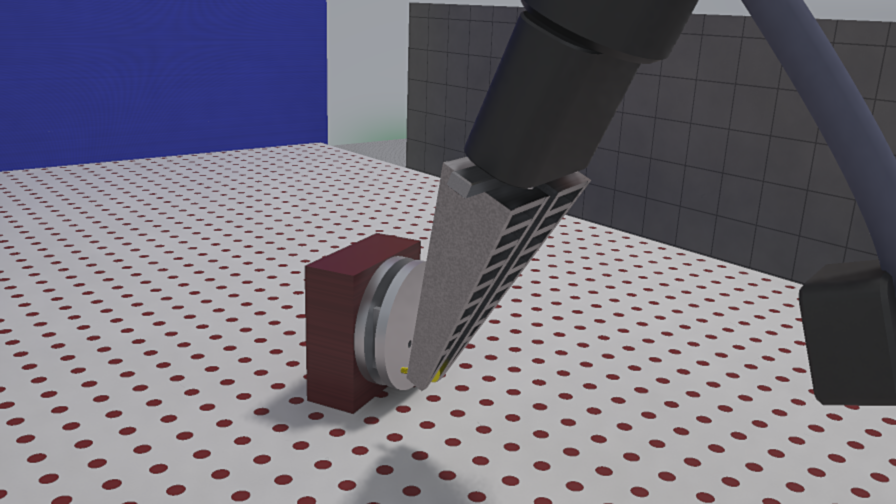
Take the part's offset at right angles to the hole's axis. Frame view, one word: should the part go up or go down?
up

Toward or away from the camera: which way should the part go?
Away from the camera
